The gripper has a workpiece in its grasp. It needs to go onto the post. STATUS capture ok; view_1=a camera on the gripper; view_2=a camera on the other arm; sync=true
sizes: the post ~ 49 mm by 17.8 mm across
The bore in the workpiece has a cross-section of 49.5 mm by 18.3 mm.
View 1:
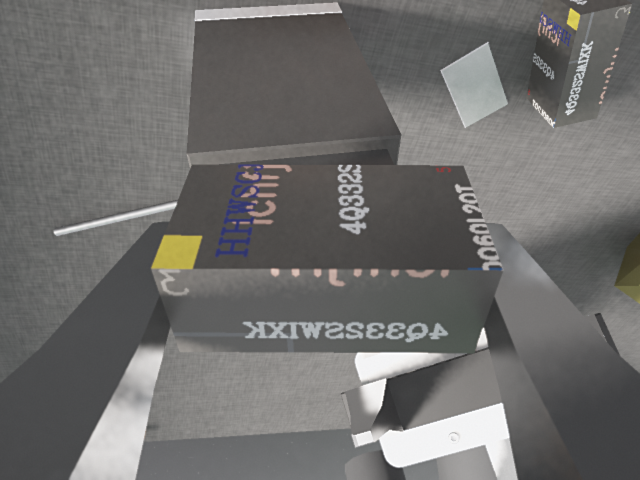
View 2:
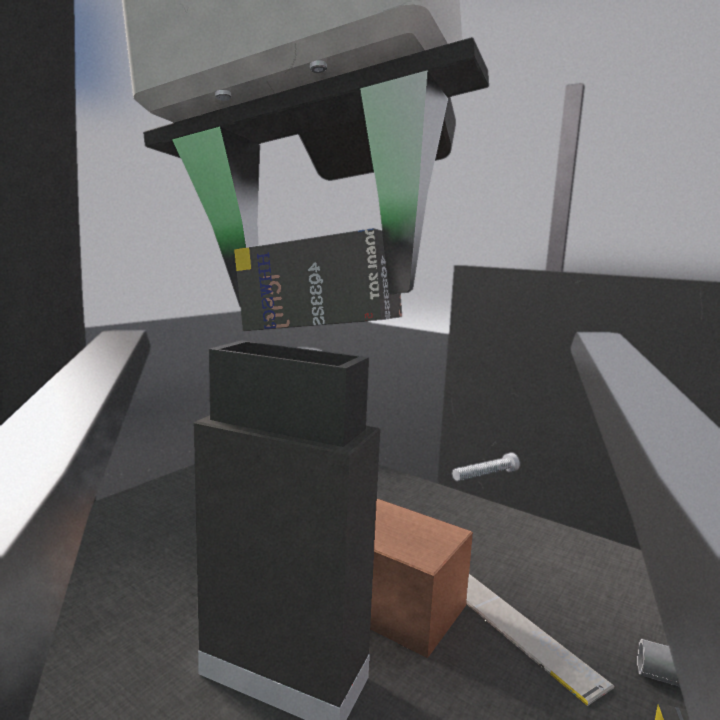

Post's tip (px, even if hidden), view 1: (311, 245)
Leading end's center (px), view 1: (327, 207)
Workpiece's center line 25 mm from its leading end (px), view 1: (326, 298)
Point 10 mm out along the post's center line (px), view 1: (317, 276)
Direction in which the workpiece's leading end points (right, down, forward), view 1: [0.01, -0.67, 0.75]
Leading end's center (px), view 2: (322, 324)
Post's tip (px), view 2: (288, 352)
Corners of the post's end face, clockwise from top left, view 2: (208, 348), (241, 340), (369, 357), (346, 368)
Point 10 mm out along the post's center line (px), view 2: (288, 322)
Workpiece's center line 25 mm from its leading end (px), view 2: (315, 252)
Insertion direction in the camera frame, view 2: [-0.04, 0.98, 0.20]
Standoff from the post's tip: 7.2 mm
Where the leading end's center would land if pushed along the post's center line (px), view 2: (321, 344)
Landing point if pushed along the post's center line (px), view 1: (321, 185)
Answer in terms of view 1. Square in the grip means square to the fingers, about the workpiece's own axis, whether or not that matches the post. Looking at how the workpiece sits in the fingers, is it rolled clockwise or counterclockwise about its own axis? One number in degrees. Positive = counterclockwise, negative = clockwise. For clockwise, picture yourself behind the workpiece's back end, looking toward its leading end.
0
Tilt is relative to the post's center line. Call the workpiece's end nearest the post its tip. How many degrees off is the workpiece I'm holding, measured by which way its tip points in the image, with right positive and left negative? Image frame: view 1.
9°
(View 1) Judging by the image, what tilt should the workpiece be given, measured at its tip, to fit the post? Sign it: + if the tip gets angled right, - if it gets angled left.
-9°
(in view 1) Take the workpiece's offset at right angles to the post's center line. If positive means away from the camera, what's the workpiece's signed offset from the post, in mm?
-17.8 mm
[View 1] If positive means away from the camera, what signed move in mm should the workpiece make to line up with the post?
+17.8 mm
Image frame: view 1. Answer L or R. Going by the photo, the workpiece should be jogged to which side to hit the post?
L
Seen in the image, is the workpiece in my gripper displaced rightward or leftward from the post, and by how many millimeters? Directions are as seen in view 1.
Rightward, 5.4 mm
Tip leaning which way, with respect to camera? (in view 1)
Away from the camera.
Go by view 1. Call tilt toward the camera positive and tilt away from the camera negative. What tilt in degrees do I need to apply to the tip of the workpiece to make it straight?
+5°
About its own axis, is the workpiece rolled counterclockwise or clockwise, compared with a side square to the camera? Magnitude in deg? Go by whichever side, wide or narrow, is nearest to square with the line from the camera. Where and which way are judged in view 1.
0°
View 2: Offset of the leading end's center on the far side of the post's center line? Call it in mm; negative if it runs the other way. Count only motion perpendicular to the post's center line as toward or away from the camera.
14.9
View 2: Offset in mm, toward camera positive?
-14.9 mm
